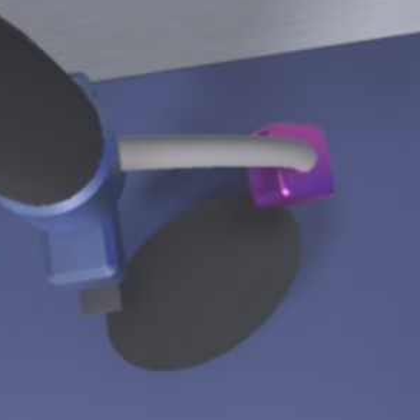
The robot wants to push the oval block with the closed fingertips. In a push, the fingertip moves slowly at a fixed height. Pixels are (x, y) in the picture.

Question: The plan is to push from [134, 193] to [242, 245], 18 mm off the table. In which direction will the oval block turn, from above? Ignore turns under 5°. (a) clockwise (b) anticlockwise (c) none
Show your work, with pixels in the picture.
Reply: In the picture, it goes mostly right.
The center of mass is at [204, 282].
The push's line passes above the center of mass.
Pushing right, above the center of mass, turns it clockwise.
Answer: a
